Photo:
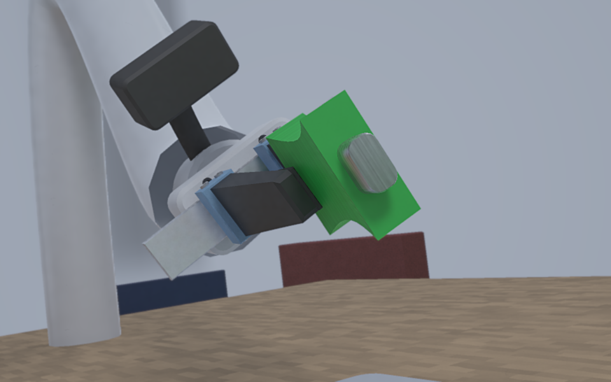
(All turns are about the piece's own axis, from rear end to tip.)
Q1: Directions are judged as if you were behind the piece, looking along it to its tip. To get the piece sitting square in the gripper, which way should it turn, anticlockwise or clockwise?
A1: Clockwise
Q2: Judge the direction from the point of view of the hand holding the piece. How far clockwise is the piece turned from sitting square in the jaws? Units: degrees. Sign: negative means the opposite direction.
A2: -4
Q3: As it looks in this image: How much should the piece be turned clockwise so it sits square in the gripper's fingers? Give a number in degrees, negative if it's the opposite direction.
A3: -4
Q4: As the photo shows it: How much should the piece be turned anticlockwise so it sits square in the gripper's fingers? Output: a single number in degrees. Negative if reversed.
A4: 4
